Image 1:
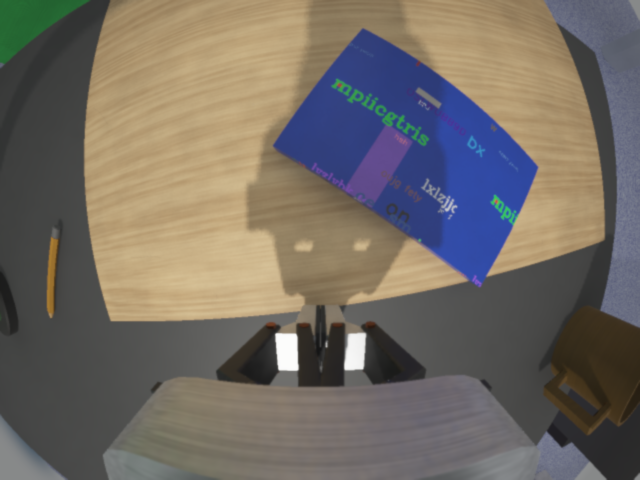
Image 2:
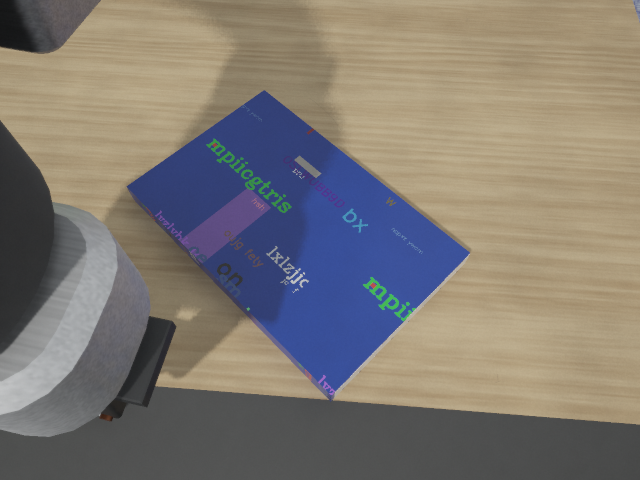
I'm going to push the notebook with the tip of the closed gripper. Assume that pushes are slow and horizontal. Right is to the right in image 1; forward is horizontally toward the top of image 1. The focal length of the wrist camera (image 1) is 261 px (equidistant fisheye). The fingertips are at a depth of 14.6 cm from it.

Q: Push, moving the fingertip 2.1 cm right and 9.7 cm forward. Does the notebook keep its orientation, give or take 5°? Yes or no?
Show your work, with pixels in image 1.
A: The push goes from [320, 320] to [358, 148].
In image 1, it goes mostly up.
The center of mass is at [428, 152].
The push's line passes left of the center of mass.
Pushing up, left of the center of mass, turns it clockwise.
Answer: No
